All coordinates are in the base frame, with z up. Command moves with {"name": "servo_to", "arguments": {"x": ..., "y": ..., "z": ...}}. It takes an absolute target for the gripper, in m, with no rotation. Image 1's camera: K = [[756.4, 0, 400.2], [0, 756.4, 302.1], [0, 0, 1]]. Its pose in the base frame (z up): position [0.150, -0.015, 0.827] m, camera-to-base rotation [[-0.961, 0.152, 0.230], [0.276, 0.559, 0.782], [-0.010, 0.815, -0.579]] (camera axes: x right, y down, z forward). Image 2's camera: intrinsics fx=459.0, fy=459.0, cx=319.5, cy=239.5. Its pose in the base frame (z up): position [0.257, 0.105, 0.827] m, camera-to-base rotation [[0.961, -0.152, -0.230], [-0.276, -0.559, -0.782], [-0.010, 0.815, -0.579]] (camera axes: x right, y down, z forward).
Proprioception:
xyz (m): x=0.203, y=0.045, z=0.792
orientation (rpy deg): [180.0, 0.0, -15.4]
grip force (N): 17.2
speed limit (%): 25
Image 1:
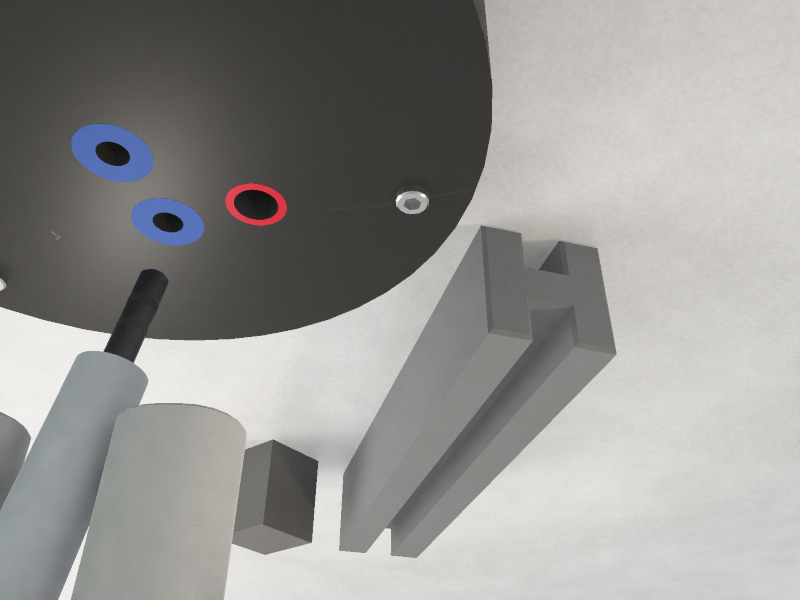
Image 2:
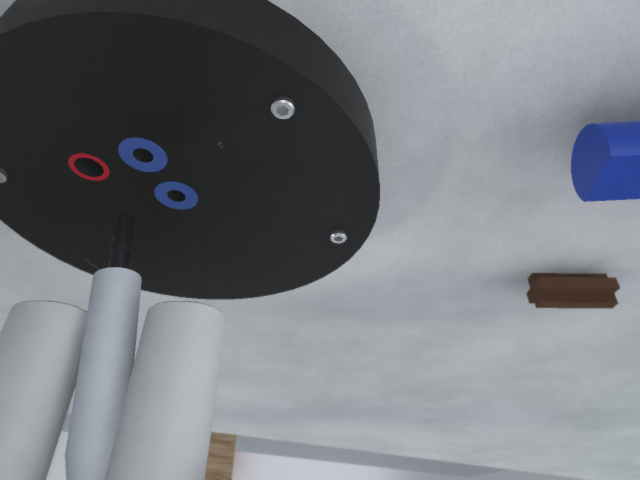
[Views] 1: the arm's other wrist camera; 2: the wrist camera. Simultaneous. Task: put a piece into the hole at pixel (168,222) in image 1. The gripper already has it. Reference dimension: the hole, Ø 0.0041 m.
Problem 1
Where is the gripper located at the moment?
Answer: x=0.203, y=0.045, z=0.792
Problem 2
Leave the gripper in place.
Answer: {"name": "servo_to", "arguments": {"x": 0.203, "y": 0.045, "z": 0.792}}
